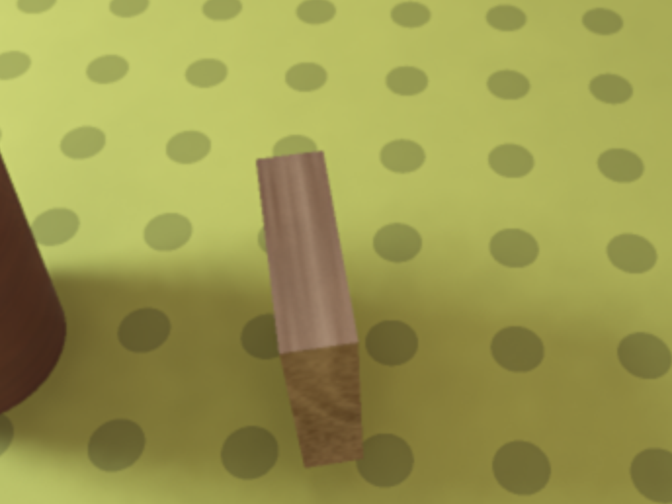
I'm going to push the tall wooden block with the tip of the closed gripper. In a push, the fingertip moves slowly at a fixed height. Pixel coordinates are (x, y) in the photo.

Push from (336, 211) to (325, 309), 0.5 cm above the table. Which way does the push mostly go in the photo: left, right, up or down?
down

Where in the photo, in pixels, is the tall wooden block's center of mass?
(313, 320)

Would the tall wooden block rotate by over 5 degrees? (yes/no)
no
